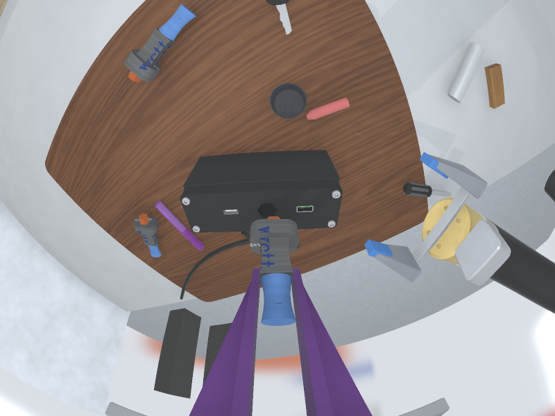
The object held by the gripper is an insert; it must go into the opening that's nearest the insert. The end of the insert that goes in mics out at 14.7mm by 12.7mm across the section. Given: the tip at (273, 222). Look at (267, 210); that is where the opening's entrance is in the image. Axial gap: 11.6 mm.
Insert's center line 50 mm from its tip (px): (276, 275)
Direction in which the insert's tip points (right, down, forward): [-0.05, -0.63, 0.77]
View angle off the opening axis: 40°
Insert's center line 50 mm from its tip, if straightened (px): (273, 275)
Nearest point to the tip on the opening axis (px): (267, 220)
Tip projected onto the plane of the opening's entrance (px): (273, 212)
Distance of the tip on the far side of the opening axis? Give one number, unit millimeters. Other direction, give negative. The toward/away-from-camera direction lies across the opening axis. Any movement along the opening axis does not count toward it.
2.0
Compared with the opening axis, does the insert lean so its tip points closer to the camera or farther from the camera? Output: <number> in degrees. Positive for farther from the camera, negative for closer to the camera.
0
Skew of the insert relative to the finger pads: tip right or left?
Left
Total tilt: 2°
